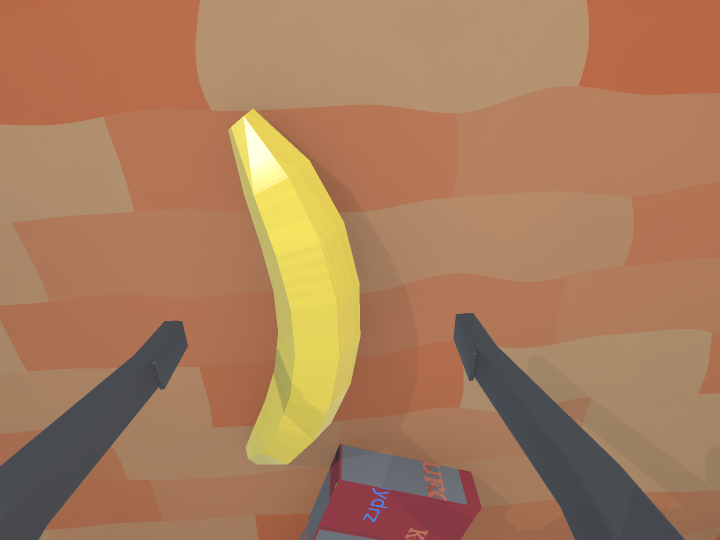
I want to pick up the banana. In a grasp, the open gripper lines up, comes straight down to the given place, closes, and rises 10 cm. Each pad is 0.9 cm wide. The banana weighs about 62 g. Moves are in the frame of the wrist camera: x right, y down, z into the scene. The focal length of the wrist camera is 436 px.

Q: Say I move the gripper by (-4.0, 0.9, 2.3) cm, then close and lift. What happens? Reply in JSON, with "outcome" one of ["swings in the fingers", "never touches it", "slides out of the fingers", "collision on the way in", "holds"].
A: {"outcome": "collision on the way in"}

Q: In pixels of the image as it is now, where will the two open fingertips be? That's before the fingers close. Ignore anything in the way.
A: (100, 348) and (330, 342)

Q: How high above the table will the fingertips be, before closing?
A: 1.6 cm

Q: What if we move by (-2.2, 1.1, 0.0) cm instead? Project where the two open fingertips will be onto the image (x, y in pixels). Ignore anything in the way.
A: (113, 371) and (382, 363)

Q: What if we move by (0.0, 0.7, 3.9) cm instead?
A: (225, 338) and (433, 332)

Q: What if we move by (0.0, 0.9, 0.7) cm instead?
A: (194, 359) and (449, 352)

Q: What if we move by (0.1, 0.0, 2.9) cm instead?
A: (219, 322) and (440, 316)

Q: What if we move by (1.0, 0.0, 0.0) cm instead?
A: (218, 333) and (487, 326)

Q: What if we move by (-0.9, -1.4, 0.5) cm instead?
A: (163, 286) and (423, 279)

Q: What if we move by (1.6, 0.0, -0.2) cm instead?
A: (235, 334) and (507, 327)
